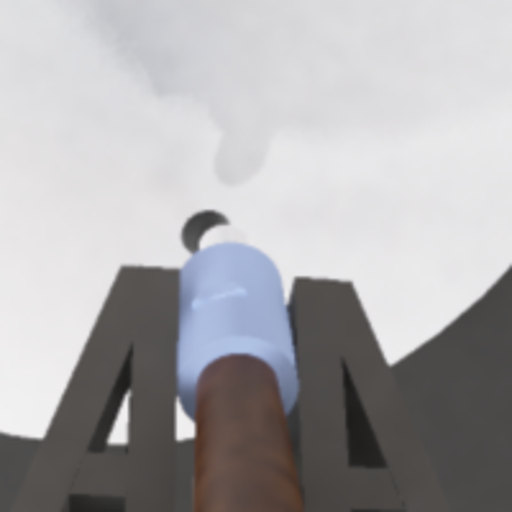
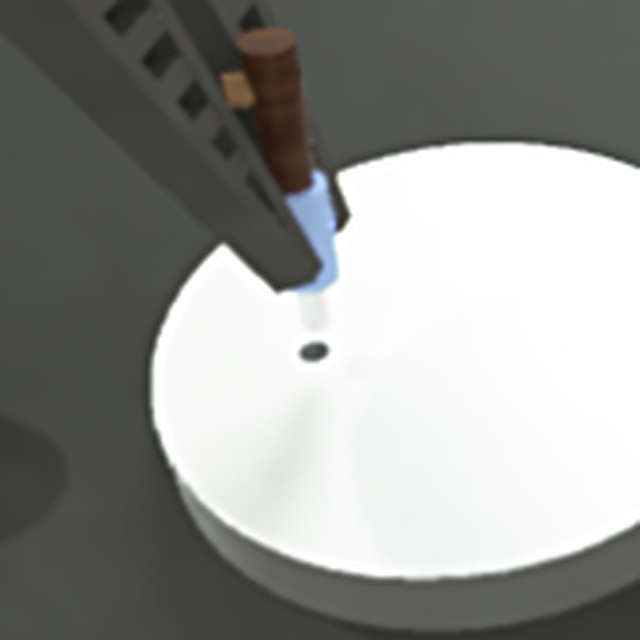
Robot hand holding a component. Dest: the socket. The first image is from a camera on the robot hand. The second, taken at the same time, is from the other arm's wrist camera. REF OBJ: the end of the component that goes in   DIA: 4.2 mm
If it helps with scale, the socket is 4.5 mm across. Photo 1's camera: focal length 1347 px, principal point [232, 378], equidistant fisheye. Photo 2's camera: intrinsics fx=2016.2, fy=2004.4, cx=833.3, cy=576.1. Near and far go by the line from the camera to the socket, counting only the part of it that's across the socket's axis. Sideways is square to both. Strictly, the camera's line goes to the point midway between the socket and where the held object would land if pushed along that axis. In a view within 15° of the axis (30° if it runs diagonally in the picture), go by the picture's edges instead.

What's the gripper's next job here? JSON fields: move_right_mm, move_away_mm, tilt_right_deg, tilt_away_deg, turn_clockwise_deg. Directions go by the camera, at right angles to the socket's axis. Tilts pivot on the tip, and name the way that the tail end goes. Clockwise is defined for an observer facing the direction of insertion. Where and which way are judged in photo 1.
{"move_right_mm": -1.0, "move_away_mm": 1.3, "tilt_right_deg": 10, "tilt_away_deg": 5, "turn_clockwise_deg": 0}
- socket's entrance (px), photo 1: [206, 233]
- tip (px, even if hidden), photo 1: [225, 245]
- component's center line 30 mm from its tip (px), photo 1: [244, 471]
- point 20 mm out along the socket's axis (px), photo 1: [266, 361]
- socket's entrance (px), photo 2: [314, 351]
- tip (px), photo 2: [317, 325]
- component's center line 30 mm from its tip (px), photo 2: [280, 116]
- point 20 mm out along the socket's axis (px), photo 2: [281, 237]
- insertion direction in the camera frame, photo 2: [0.00, 0.62, 0.78]
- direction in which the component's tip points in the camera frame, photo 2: [-0.02, 0.76, 0.65]
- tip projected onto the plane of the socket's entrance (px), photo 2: [325, 354]
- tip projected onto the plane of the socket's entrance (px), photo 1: [211, 216]
